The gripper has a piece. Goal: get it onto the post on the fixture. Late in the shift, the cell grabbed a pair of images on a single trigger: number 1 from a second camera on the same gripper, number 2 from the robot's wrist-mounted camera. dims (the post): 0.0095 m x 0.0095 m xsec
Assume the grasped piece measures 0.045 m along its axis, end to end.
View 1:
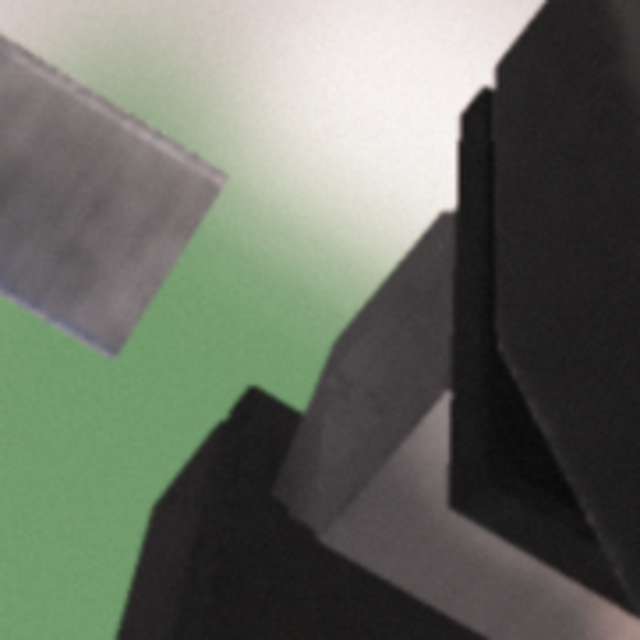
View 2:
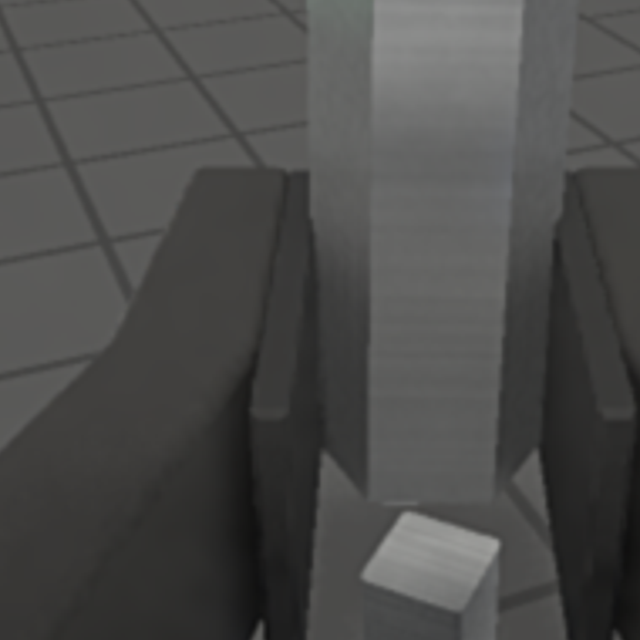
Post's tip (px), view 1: [160, 255]
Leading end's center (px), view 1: [382, 361]
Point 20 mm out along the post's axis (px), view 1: [517, 469]
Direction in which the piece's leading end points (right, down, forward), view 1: [-0.80, -0.53, -0.28]
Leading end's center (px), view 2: [427, 440]
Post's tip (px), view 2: [431, 559]
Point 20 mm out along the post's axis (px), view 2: [434, 369]
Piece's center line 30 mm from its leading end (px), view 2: [439, 111]
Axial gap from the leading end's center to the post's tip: 11.8 mm
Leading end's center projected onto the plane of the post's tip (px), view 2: [426, 548]
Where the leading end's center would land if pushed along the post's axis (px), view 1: [170, 233]
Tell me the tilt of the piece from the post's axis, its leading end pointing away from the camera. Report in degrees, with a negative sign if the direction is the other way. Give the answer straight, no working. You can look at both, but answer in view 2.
-1
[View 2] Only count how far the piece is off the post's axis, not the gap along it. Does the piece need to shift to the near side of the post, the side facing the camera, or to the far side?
near
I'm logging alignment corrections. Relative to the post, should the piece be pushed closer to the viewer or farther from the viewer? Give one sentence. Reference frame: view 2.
It should be pushed closer to the viewer.
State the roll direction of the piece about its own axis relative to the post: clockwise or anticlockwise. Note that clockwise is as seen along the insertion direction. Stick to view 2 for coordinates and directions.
Anticlockwise
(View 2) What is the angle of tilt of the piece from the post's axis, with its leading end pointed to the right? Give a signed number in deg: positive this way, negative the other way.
-1
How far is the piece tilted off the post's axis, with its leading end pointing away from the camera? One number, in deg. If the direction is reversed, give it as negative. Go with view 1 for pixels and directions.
-1
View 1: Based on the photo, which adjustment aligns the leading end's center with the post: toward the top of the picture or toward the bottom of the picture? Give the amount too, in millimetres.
Down, 1.1 mm
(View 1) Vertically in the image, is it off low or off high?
High
